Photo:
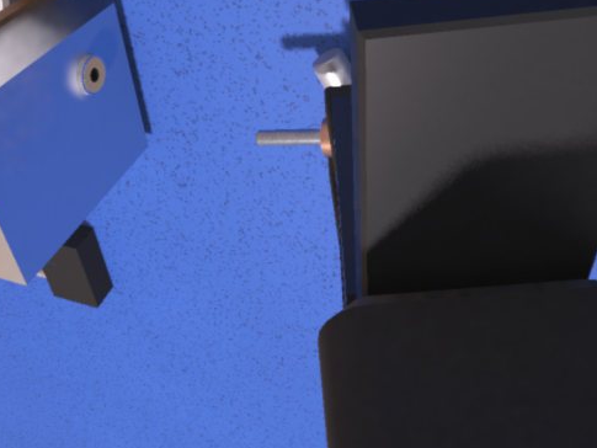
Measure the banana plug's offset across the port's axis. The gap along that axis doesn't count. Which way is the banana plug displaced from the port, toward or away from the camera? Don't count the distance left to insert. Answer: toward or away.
toward
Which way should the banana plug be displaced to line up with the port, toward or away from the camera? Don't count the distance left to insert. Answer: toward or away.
away
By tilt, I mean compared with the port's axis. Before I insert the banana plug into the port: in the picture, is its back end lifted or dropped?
Lifted
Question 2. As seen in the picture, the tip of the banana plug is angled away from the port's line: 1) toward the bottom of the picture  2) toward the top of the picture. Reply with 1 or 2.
1
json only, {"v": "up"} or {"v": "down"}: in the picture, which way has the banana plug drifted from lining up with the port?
{"v": "down"}
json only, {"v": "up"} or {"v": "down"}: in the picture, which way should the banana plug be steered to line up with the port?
{"v": "up"}
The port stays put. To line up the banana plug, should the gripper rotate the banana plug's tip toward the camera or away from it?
Rotate the tip 4° toward the camera.
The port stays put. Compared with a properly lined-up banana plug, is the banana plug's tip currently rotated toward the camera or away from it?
The tip is rotated 4° away from the camera.
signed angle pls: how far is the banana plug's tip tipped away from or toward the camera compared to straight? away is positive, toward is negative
+4°
